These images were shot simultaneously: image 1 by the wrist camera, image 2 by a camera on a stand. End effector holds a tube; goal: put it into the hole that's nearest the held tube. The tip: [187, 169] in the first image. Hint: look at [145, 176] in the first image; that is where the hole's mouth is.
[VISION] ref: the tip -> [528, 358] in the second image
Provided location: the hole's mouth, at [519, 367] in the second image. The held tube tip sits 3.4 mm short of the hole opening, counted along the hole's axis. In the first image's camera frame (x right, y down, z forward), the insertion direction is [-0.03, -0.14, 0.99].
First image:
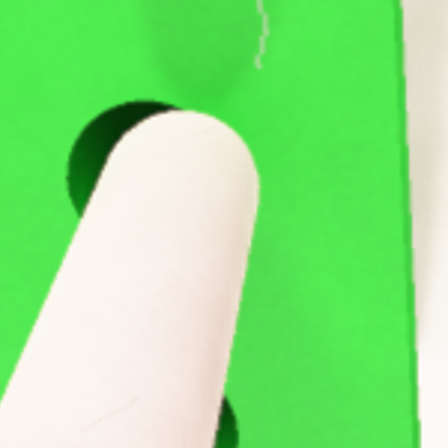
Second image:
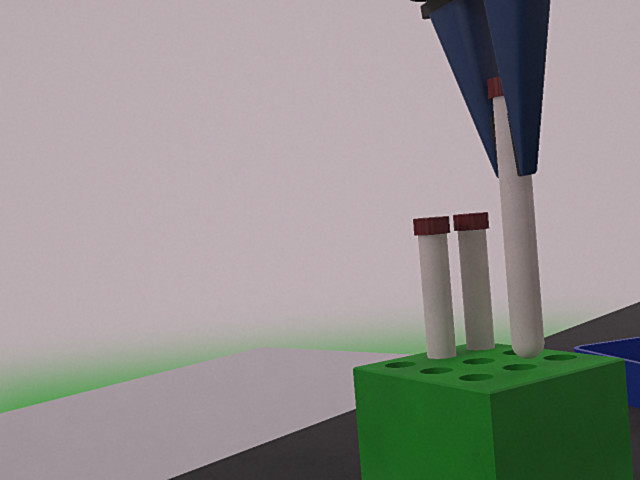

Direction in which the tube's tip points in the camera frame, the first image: [-0.03, -0.14, 0.99]
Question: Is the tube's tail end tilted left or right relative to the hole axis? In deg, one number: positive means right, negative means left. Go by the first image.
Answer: 0
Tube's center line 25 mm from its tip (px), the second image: [523, 292]
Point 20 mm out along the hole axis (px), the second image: [515, 314]
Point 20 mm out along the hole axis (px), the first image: [117, 252]
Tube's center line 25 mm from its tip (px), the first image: [156, 268]
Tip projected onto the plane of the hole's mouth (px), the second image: [529, 367]
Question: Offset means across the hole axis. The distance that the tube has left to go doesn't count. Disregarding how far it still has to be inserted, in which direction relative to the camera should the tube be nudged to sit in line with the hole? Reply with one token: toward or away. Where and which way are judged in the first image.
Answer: away
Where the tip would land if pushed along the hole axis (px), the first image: [190, 157]
